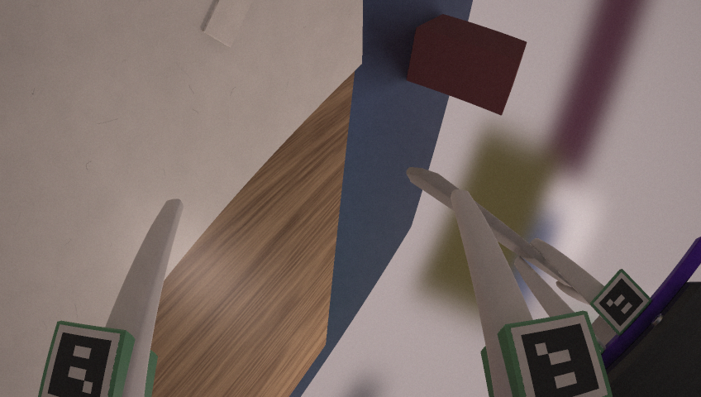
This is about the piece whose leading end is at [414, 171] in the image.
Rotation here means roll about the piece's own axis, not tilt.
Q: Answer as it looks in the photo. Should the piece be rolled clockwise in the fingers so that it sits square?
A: yes
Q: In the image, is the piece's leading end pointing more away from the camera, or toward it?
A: toward
